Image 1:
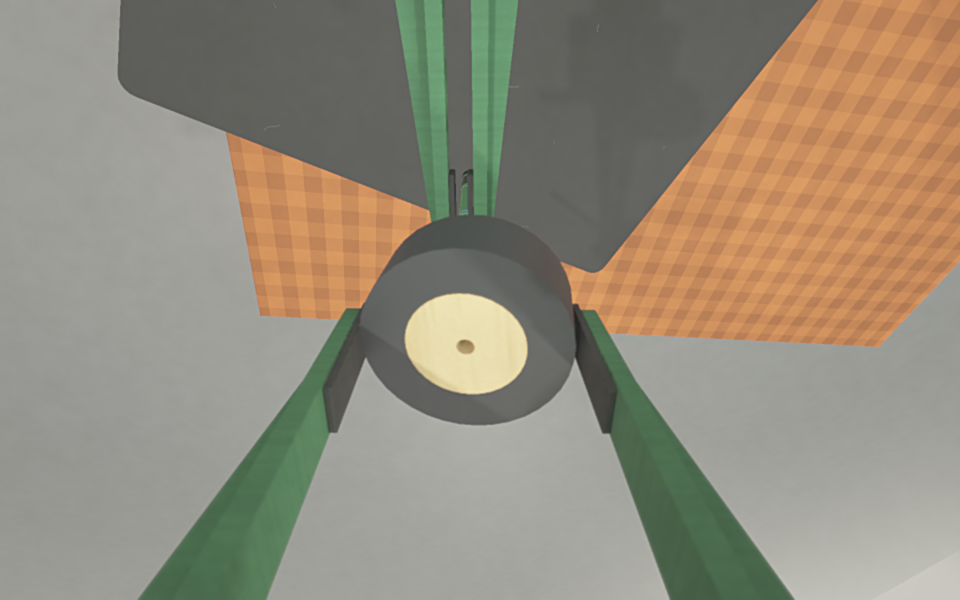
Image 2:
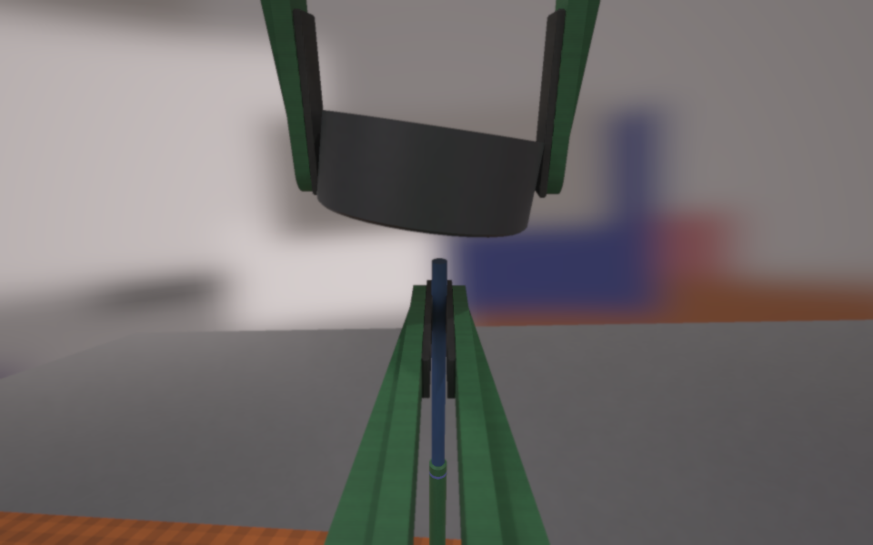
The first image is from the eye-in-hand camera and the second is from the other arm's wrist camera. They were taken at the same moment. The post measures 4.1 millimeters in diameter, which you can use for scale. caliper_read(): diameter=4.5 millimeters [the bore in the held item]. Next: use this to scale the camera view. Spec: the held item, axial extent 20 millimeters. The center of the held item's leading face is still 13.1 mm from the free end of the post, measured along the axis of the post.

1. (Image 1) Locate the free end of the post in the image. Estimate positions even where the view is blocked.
(462, 283)

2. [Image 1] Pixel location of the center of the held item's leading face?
(476, 302)

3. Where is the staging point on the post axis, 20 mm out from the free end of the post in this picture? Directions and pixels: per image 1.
(460, 314)

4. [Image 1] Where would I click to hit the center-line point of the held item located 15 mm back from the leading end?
(468, 335)

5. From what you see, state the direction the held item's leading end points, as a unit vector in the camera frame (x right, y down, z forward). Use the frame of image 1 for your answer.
[0.12, -0.52, 0.85]

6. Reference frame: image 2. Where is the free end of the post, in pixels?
(439, 260)

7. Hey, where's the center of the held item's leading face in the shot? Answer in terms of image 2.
(423, 211)

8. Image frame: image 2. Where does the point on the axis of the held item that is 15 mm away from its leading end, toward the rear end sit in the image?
(431, 148)

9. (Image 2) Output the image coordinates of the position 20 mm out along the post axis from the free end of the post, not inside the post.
(440, 183)

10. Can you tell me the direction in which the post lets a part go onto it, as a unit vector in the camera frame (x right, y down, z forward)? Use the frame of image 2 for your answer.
[0.00, 0.91, 0.41]

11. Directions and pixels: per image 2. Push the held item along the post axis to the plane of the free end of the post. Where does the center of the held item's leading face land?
(423, 260)

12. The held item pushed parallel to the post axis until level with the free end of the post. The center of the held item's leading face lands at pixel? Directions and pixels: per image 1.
(476, 283)

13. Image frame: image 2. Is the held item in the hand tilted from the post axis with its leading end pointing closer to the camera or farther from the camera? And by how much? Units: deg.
closer, 6°

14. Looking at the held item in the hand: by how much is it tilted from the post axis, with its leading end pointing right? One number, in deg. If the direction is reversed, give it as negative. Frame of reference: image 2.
-8

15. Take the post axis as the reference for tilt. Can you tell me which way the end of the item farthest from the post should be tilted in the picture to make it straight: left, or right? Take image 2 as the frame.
Left

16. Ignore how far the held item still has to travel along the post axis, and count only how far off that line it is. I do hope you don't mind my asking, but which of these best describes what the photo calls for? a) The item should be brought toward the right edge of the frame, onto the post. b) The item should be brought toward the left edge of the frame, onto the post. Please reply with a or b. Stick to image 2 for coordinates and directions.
a

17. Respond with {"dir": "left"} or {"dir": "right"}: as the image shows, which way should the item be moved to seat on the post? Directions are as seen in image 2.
{"dir": "right"}
